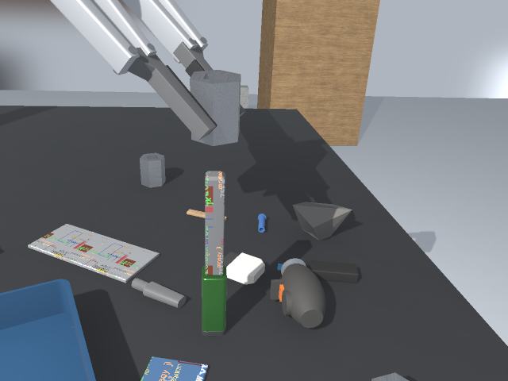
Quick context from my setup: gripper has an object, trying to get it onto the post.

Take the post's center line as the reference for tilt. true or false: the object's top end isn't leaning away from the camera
true
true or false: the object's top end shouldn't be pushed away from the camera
false
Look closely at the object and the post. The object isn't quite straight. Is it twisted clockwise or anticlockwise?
clockwise
